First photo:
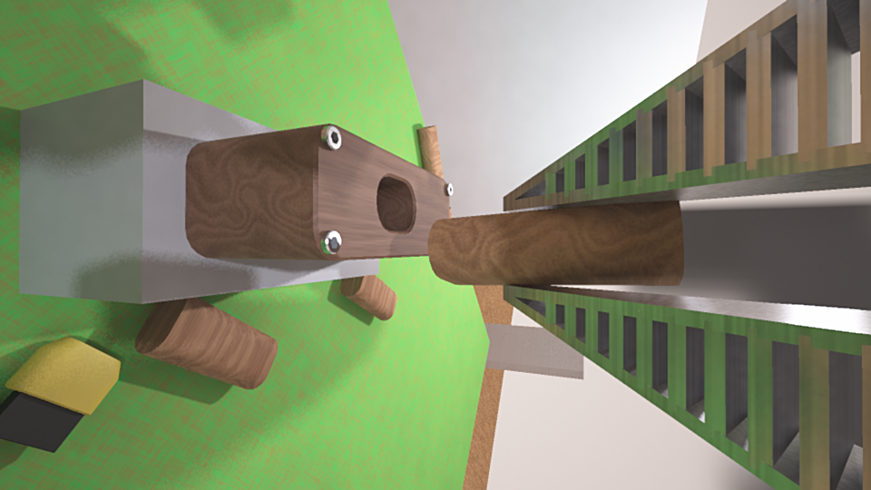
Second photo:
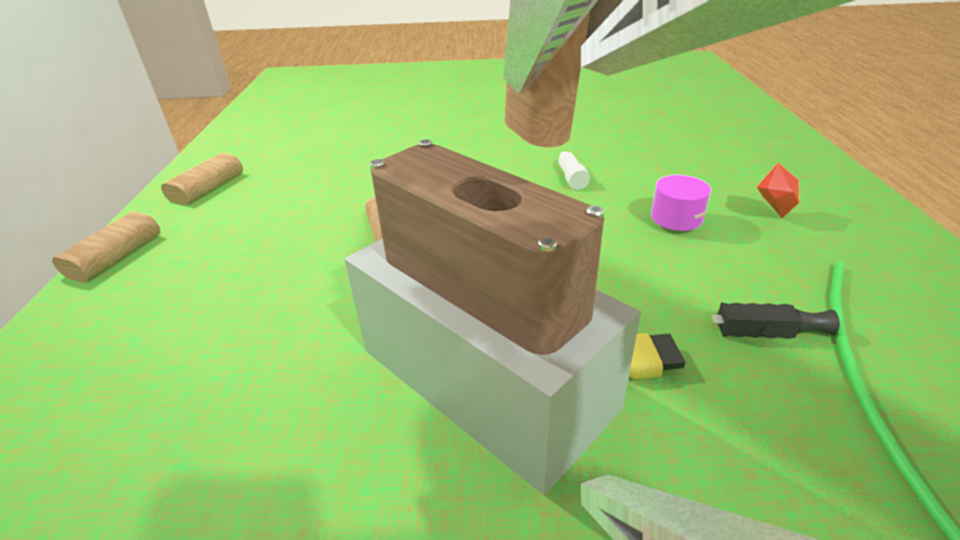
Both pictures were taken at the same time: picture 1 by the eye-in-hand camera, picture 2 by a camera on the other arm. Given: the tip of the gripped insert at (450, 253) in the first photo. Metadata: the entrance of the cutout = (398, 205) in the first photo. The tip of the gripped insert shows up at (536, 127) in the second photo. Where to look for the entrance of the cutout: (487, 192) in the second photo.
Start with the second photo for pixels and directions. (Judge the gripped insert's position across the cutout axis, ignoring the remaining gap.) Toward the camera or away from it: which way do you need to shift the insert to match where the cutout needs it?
Toward
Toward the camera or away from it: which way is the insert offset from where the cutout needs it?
Away
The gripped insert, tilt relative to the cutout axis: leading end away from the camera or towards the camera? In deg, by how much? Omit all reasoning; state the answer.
away, 6.9°
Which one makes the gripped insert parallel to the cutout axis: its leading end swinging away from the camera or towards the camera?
towards
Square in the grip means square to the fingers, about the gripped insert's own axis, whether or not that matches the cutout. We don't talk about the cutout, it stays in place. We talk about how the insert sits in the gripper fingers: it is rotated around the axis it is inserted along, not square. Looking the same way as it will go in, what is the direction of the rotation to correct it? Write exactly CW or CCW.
CCW
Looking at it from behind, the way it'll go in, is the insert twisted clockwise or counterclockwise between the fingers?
clockwise
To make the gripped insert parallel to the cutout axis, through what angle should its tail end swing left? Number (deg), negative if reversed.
+3.7
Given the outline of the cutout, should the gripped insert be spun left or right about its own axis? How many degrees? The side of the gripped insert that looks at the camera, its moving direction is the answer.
right, 15.0°
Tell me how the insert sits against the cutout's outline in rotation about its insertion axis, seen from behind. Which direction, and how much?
Clockwise, 15.0 degrees
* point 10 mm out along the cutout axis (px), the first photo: (421, 204)
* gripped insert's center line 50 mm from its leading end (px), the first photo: (608, 246)
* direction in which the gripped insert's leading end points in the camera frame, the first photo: [-0.88, 0.05, 0.48]
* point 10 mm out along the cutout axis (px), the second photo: (486, 171)
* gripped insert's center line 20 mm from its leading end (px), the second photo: (541, 80)
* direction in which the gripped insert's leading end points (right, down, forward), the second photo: [-0.03, 0.72, 0.69]
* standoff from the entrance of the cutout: 25.6 mm
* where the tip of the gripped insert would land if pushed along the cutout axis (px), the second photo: (535, 184)
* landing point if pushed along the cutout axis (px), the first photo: (385, 252)
